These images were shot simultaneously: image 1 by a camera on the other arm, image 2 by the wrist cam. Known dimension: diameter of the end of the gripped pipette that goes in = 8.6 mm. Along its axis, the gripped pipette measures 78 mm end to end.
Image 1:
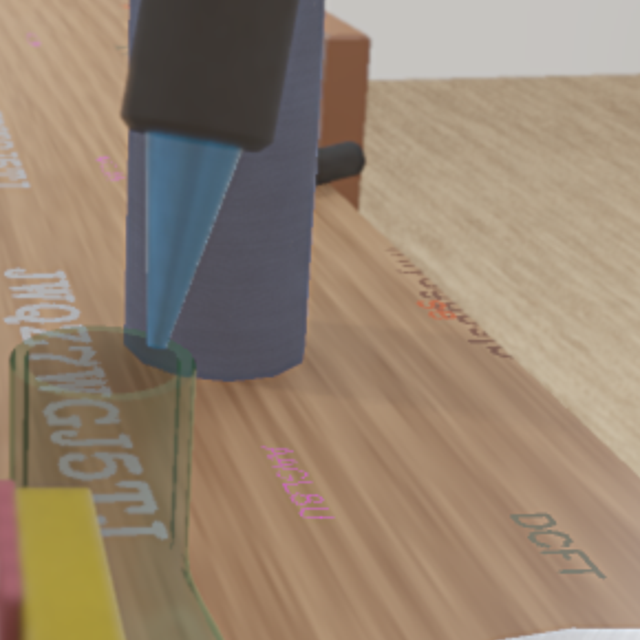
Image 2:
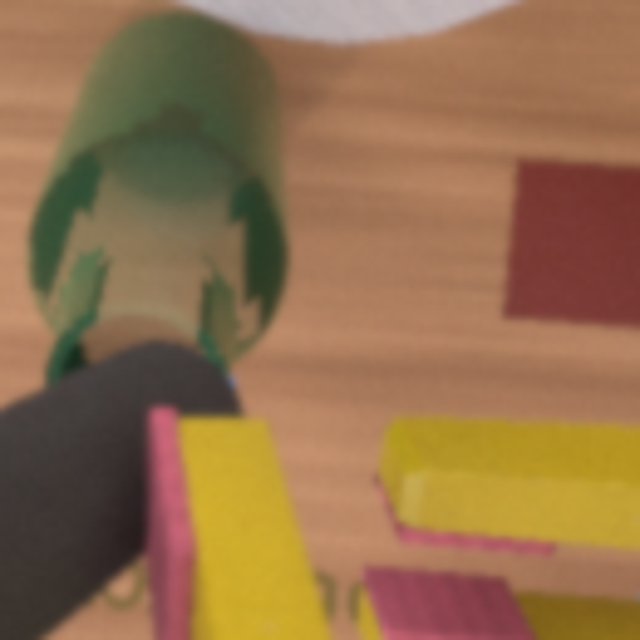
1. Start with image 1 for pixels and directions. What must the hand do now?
Swing the gripped pipette's rear end 9° left and 17° toward the camera, pivoting on its tip. Move the gripped pipette 4.9 mm left and 7.5 mm away from the camera. Then slide it straight in.
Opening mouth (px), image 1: [102, 361]
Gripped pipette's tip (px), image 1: [156, 347]
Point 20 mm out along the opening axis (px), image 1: [106, 158]
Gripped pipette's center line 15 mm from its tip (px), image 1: [186, 180]
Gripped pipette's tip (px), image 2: [227, 384]
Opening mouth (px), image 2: [136, 389]
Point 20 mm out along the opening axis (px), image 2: [121, 487]
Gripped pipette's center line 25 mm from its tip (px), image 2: [142, 438]
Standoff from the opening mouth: 4.9 mm
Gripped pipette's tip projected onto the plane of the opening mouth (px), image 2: [228, 363]
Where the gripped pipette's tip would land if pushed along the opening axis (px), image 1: [154, 397]
